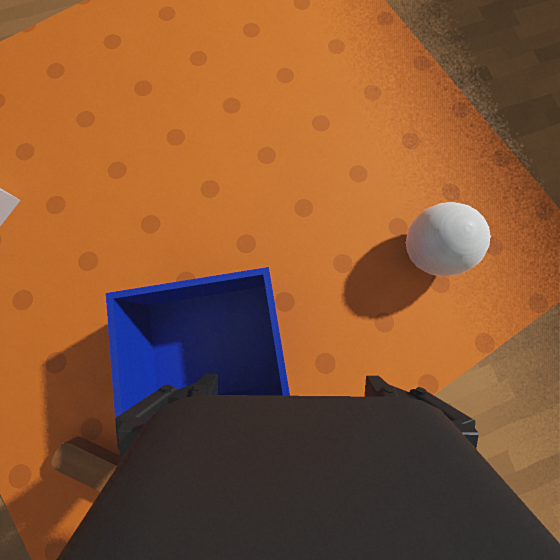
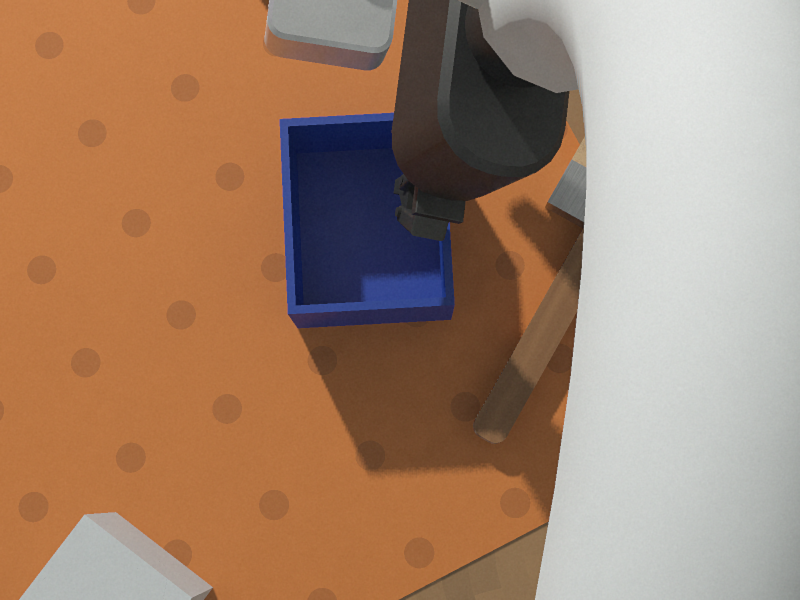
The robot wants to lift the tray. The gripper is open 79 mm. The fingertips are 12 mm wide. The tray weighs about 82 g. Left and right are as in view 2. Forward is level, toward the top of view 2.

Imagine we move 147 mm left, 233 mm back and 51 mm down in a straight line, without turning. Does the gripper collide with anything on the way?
Yes.
